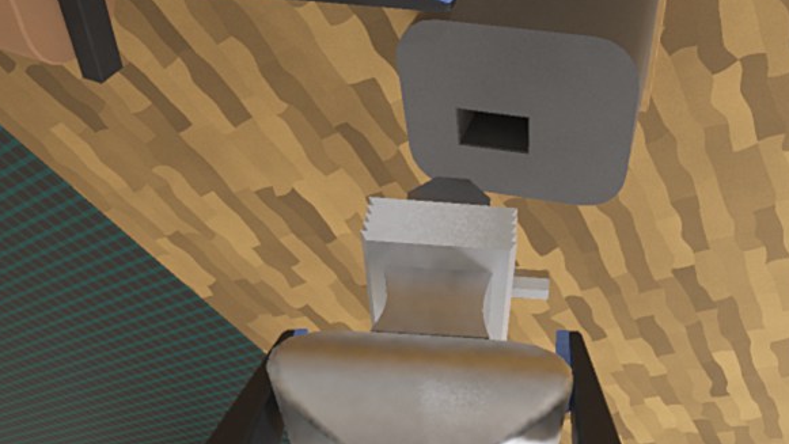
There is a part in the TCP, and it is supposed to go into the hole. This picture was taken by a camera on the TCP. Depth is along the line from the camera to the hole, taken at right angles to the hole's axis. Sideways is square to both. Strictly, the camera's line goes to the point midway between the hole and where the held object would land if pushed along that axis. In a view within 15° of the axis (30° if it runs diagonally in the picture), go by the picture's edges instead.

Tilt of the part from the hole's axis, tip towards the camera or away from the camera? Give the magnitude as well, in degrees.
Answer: Away, 6.5°

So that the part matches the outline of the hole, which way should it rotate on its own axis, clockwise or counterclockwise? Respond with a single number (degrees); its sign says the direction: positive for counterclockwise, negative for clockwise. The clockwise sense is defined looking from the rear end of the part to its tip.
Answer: 4.7

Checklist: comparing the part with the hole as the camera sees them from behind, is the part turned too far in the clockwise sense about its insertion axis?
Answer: Yes

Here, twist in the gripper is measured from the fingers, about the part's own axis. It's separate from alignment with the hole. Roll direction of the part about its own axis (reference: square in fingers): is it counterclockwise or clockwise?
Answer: Clockwise

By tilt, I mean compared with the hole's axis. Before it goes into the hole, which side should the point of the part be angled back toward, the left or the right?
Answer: It should be angled back toward the right.

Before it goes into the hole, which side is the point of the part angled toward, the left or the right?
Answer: It's angled toward the left.

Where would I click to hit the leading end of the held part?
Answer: [452, 184]

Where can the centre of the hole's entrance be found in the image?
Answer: [492, 131]

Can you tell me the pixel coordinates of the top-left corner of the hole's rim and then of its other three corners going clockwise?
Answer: [456, 109], [528, 118], [527, 152], [459, 143]

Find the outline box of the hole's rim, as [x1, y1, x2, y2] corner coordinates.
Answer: [456, 109, 528, 152]

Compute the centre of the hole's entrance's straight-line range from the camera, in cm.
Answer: 17.1 cm

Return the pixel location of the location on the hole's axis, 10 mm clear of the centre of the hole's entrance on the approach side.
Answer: [482, 154]

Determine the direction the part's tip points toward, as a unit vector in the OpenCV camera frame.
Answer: [0.01, -0.75, 0.66]

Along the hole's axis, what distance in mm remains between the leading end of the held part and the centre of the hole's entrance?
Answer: 23.9 mm

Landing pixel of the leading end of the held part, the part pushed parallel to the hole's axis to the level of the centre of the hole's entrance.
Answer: [480, 127]

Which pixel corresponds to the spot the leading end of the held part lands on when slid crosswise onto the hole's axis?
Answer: [466, 189]

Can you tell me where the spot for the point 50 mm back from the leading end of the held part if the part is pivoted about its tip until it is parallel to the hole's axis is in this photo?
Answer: [372, 354]
